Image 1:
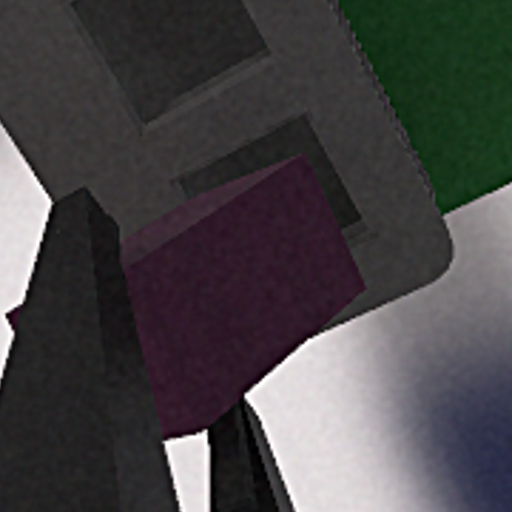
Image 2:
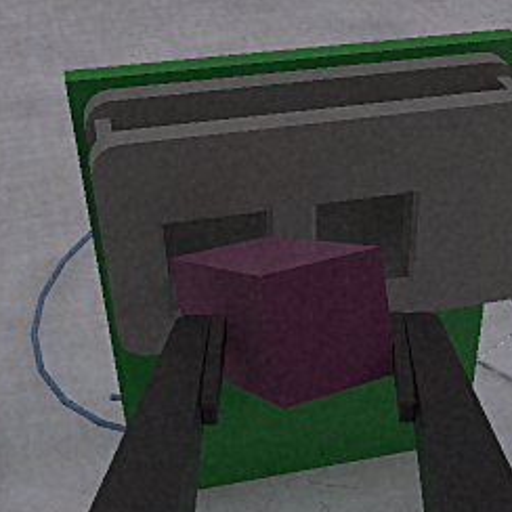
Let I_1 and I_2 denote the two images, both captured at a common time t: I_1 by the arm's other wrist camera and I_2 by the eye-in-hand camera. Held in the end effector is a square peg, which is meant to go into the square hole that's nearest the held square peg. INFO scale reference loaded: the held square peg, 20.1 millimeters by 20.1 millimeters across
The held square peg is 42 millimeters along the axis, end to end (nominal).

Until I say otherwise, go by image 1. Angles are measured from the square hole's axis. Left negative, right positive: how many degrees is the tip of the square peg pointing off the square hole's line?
30°
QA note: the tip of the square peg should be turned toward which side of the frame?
Left
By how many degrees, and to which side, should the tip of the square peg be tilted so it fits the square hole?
30° to the left
